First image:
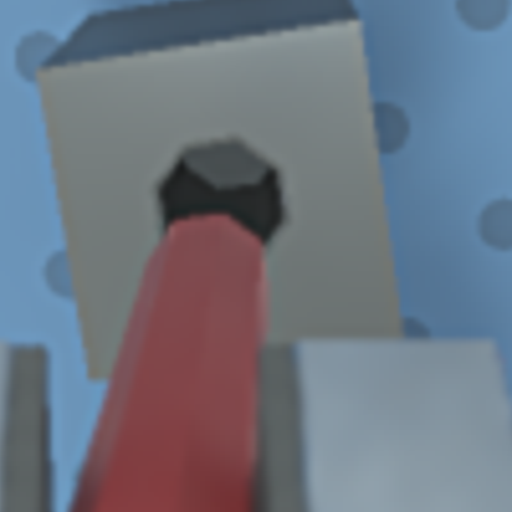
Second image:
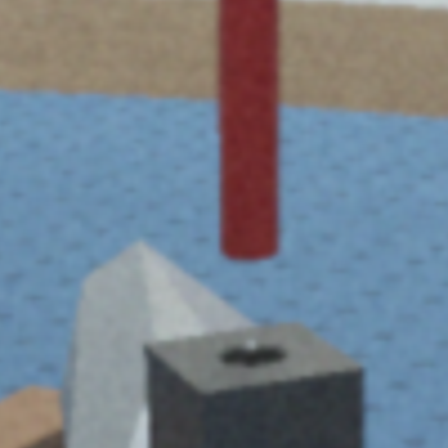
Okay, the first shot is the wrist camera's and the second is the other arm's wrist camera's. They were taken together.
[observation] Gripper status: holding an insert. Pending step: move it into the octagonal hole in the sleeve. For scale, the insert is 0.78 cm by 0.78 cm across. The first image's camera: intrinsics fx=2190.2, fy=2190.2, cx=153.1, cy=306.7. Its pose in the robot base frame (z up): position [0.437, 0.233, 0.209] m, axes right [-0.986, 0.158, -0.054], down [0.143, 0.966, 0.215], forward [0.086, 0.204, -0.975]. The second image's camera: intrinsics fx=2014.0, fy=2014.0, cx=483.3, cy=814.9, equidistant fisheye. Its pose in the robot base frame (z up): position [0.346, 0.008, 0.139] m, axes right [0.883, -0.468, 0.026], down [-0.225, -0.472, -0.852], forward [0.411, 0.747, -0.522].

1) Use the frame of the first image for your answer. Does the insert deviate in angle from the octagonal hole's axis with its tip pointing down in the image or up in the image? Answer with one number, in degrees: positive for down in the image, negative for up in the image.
0
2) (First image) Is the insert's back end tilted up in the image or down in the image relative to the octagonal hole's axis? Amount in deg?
0°
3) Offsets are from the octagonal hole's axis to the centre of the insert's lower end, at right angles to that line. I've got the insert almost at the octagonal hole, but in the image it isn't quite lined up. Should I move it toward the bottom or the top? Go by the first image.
top
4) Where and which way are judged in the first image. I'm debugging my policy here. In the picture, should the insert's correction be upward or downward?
Upward
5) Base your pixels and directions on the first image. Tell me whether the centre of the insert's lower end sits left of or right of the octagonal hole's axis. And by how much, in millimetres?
left, 0.5 mm
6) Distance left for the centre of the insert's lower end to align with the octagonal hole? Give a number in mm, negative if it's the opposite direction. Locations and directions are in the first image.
-0.5
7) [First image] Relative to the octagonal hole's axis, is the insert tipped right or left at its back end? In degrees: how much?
0°
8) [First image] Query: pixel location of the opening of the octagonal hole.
(221, 205)
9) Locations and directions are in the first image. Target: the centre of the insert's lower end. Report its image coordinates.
(208, 272)
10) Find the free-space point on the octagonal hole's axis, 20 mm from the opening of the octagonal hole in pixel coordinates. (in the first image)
(213, 257)
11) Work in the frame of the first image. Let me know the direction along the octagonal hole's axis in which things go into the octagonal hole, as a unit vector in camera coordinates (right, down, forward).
[0.05, -0.21, 0.98]
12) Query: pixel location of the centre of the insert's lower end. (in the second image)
(250, 254)
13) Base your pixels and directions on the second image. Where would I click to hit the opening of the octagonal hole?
(252, 354)
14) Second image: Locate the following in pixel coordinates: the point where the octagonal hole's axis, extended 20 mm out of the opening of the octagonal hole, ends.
(249, 217)
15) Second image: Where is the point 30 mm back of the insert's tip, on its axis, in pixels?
(248, 42)
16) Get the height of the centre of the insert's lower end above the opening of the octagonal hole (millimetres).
14.0 mm
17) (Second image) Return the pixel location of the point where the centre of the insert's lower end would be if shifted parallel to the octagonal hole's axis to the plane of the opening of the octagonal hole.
(252, 349)
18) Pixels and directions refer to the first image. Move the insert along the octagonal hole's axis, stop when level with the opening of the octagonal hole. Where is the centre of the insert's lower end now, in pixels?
(214, 234)
